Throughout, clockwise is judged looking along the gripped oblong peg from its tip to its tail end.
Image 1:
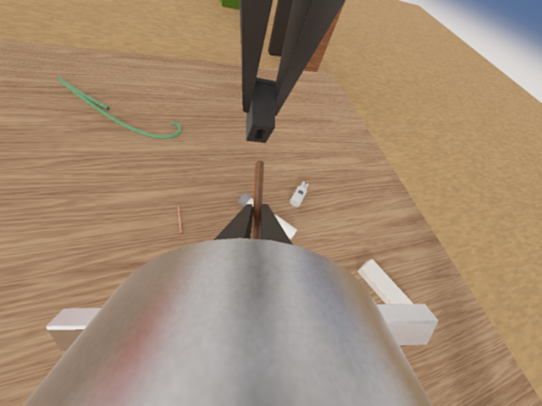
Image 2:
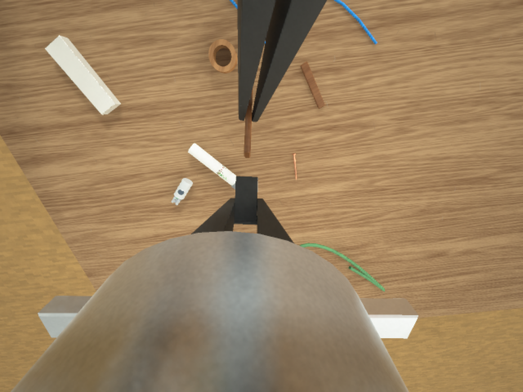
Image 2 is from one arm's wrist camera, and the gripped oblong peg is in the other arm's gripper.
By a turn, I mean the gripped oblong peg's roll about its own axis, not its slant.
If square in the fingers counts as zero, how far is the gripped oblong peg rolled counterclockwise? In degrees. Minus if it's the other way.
11.1
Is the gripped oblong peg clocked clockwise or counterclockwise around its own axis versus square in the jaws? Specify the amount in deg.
11.1° counterclockwise
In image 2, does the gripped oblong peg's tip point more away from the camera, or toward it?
Toward
